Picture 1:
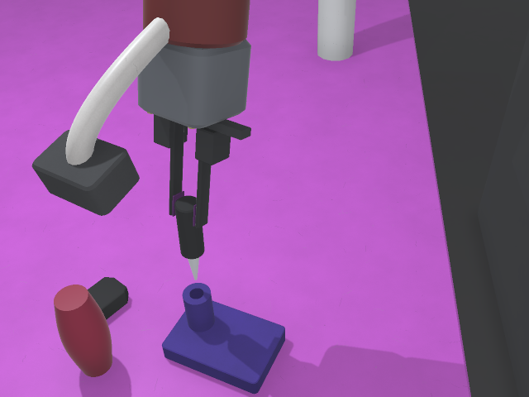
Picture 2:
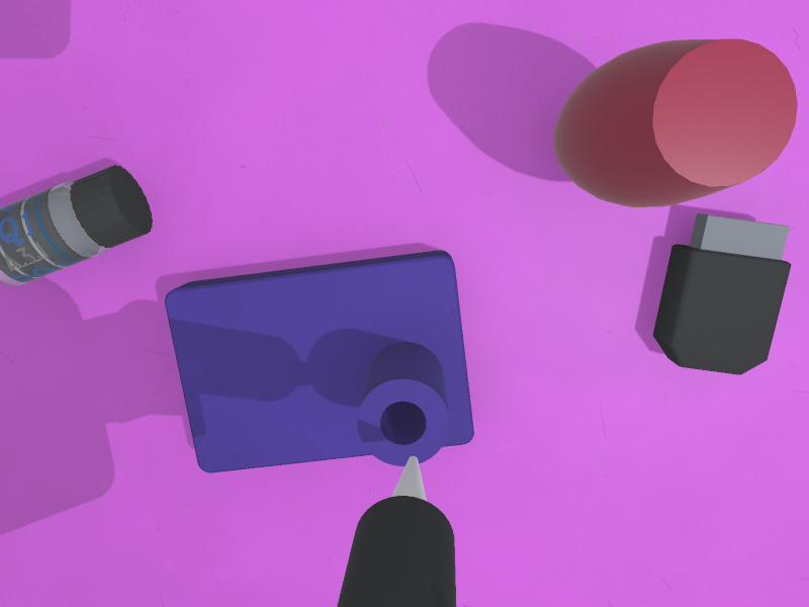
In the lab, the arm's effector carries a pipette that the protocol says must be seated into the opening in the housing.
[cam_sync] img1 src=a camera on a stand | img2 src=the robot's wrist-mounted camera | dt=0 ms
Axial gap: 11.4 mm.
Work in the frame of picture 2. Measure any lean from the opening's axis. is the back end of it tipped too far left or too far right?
left
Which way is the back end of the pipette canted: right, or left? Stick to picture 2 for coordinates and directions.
It's canted left.
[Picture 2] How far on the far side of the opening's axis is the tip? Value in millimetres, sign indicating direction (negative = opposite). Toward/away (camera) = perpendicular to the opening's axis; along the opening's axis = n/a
4.3
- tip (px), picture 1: (195, 279)
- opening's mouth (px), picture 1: (196, 293)
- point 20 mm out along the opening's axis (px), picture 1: (193, 276)
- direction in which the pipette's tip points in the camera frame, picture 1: [-0.01, 0.75, 0.66]
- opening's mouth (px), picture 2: (403, 423)
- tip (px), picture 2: (413, 460)
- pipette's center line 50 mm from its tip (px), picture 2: (397, 605)
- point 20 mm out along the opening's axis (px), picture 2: (401, 458)
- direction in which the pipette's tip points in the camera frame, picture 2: [0.06, -0.21, 0.98]
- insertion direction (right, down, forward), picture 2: [0.02, -0.20, 0.98]
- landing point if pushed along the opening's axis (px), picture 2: (413, 440)
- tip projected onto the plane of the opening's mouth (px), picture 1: (197, 288)
